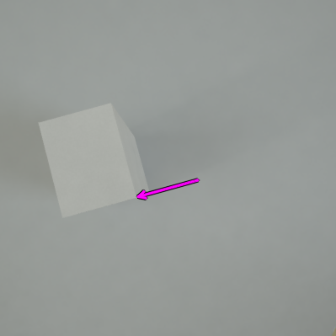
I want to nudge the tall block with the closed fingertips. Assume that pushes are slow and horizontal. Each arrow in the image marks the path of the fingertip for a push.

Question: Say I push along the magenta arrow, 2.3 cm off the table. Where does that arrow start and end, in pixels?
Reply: From (197, 180) to (138, 196)

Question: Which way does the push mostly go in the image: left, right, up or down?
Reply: left

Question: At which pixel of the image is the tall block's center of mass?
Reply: (107, 166)

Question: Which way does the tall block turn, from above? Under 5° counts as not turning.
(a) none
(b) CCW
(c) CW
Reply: c
